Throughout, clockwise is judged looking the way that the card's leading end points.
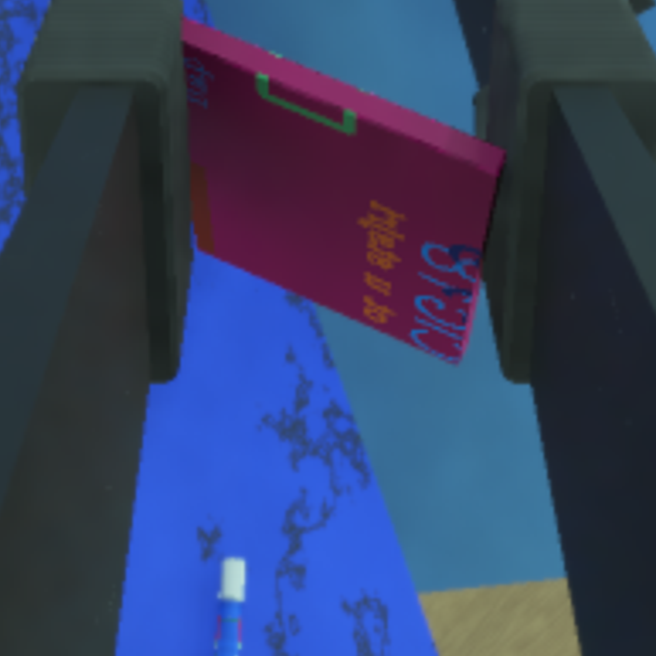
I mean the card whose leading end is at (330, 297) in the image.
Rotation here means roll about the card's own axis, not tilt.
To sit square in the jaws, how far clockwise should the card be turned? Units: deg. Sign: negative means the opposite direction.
-26
